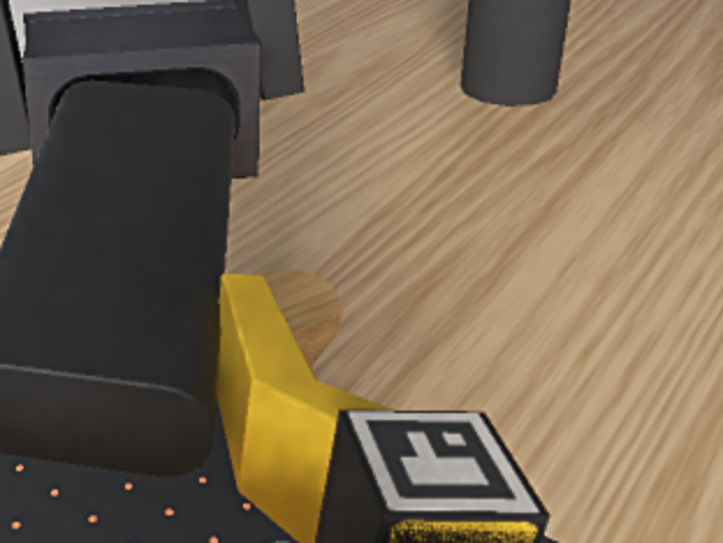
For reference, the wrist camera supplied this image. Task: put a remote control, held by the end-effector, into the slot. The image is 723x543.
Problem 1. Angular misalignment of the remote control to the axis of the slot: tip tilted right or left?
Right
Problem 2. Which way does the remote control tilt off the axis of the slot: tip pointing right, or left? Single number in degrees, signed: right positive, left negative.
12
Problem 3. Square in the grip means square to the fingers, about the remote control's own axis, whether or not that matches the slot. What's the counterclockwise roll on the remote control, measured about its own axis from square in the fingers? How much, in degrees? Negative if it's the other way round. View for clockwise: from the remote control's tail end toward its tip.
1
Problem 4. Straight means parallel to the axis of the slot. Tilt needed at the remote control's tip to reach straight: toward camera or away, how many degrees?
Away, 7°
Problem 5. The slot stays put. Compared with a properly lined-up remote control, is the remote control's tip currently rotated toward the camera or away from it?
The tip is rotated 7° toward the camera.
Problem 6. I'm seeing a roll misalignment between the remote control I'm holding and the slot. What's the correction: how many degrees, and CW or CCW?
5° CCW
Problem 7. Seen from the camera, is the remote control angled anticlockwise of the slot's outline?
No
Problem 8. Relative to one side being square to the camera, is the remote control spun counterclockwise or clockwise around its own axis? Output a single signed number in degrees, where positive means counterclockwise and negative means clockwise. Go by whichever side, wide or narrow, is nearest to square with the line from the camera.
9
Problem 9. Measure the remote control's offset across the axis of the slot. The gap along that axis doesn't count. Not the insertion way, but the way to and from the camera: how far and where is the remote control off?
1.0 mm too close to the camera
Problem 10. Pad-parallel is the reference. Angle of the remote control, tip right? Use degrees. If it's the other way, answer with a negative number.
10
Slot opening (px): (144, 120)
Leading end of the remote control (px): (145, 122)
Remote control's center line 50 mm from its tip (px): (112, 265)
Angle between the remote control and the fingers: 14°
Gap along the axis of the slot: 4.2 mm
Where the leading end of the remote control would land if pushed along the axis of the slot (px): (144, 116)
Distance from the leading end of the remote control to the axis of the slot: 1.0 mm
